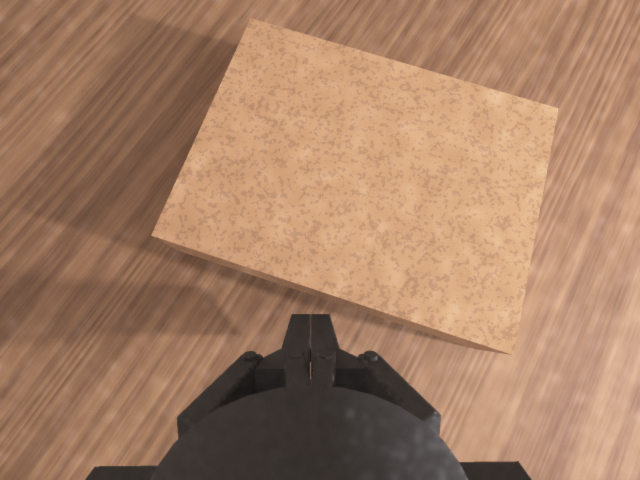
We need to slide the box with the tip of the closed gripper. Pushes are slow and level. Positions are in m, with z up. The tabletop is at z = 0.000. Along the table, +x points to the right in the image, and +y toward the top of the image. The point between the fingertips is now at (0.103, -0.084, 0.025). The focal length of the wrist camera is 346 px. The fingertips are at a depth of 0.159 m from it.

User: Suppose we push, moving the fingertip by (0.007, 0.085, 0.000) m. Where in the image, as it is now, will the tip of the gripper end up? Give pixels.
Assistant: (325, 165)

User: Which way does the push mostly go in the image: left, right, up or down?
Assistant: up

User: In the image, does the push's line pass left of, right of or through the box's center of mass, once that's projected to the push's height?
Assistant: Left of it

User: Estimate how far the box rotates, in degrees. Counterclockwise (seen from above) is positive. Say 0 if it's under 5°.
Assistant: -17

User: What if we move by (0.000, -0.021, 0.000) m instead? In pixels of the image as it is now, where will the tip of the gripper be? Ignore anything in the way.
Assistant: (310, 385)

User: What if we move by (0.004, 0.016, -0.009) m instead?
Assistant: (319, 301)
